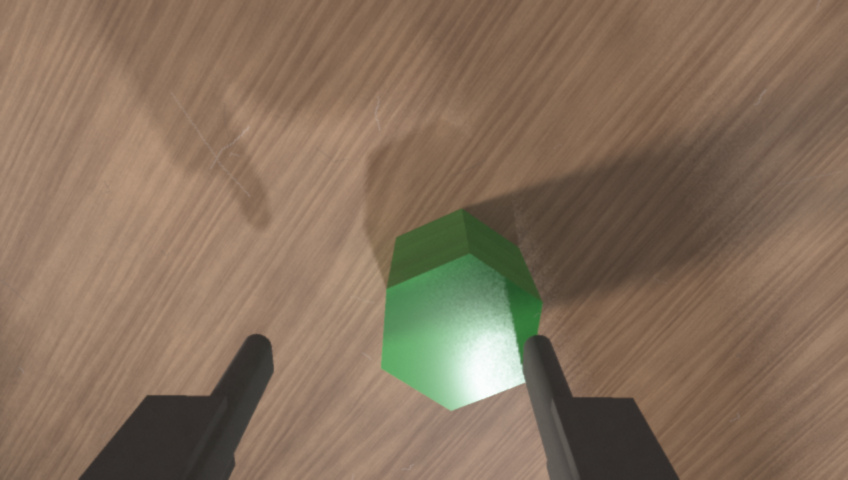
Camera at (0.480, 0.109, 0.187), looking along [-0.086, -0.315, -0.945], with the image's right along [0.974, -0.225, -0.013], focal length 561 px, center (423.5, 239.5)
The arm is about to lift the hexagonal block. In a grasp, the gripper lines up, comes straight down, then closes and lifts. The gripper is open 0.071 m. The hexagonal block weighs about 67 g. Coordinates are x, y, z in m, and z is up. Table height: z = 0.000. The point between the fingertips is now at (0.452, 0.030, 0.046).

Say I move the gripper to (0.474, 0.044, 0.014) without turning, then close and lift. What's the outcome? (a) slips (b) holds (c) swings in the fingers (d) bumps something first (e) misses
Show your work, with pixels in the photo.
Open fingertips: (349, 255) and (565, 255)
Their height above the table: 0.014 m
Way in: clear.
The fingers overlap it by 0.031 m from their tips.
Width at the pads: 0.043 m
Once gripped, the pads press on it head-on.
Weight: about 67 g
Center of mass: (456, 302), 0.013 m horizontally from the middle of where it's gripped
The pads can hold that.
Answer: b

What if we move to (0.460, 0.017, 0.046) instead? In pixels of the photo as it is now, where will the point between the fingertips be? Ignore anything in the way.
(432, 386)

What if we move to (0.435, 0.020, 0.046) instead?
(350, 395)

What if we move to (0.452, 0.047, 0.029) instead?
(387, 278)

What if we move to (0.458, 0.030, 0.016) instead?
(420, 305)

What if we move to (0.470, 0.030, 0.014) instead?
(454, 295)

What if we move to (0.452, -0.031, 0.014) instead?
(441, 449)

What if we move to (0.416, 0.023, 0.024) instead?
(300, 360)
